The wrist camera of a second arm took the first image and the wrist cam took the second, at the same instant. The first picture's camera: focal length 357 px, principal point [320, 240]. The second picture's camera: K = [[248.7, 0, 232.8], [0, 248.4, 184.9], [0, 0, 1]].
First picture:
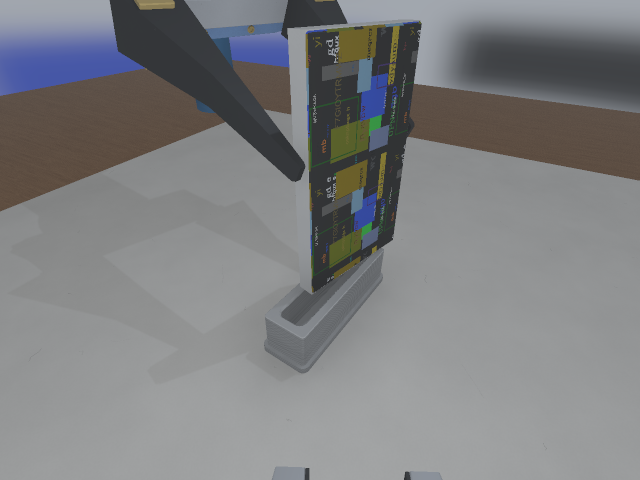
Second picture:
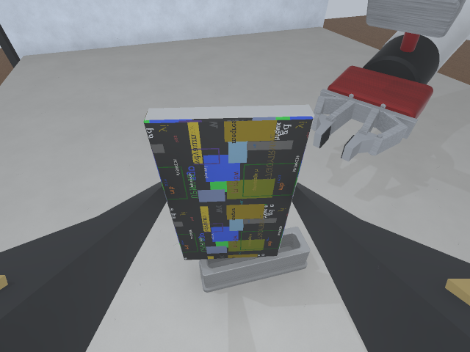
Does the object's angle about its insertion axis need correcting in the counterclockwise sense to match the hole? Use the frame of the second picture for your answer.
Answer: Yes.
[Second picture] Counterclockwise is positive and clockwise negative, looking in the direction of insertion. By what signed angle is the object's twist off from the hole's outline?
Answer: -11°
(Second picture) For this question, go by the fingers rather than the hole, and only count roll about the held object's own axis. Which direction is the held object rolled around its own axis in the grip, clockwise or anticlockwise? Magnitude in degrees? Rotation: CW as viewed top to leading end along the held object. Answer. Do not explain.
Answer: anticlockwise, 3 deg
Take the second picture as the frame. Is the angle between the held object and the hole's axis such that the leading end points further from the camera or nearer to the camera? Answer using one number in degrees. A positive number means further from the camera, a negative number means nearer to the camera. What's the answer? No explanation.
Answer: 2
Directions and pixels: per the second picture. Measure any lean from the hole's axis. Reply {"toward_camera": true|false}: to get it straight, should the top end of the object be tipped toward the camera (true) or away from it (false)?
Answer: {"toward_camera": false}
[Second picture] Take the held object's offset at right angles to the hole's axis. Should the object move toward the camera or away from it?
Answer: away
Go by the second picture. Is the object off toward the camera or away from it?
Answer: toward
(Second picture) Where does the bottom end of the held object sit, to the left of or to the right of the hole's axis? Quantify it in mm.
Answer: left, 19.5 mm
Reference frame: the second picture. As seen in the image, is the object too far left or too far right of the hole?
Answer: Too far left
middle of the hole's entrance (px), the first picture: [331, 278]
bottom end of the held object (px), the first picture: [350, 261]
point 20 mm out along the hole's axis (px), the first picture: [332, 251]
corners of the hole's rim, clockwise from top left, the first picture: [278, 313], [354, 242], [373, 249], [301, 326]
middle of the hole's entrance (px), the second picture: [254, 249]
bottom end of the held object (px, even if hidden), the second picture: [230, 252]
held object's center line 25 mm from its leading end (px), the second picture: [230, 235]
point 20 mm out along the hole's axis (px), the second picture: [255, 235]
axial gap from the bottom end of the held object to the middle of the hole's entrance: 0.5 mm
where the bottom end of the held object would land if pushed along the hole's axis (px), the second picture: [230, 252]
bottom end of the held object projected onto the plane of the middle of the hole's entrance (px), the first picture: [350, 261]
